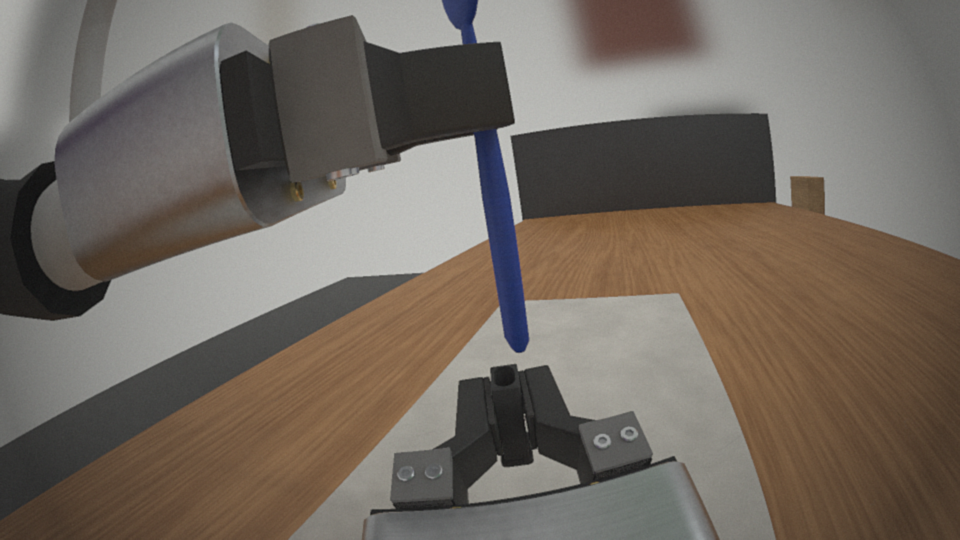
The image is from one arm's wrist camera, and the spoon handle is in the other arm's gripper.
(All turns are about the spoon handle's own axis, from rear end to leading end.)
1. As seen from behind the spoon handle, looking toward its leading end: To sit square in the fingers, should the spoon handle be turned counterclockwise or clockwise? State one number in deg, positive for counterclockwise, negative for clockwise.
-14
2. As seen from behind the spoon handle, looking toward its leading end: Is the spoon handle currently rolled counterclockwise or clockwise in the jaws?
Counterclockwise
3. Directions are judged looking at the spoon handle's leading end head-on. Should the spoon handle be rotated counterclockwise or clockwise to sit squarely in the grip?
Counterclockwise
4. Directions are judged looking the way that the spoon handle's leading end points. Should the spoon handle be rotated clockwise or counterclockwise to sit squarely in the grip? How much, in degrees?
14 deg clockwise
